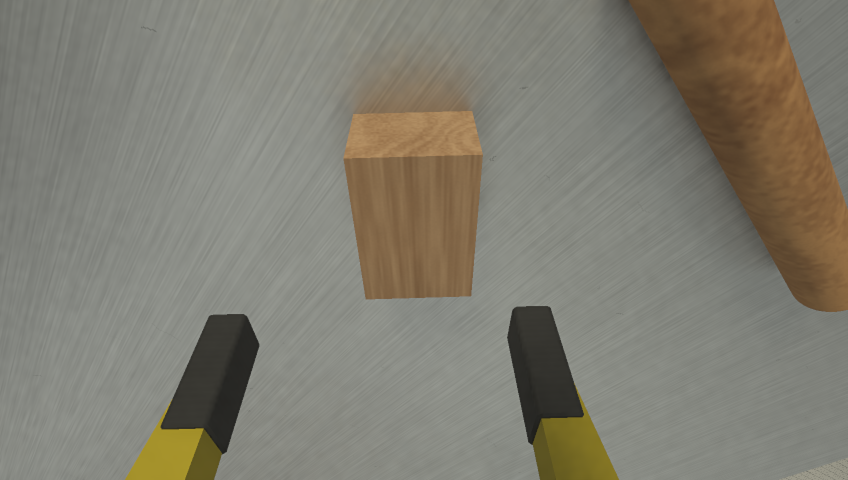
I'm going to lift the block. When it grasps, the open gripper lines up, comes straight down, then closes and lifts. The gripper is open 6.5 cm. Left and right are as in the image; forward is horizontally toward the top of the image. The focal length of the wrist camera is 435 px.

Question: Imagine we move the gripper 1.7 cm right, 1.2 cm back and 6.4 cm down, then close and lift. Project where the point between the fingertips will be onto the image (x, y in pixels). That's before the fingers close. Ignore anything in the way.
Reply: [435, 211]

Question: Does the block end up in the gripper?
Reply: Yes.
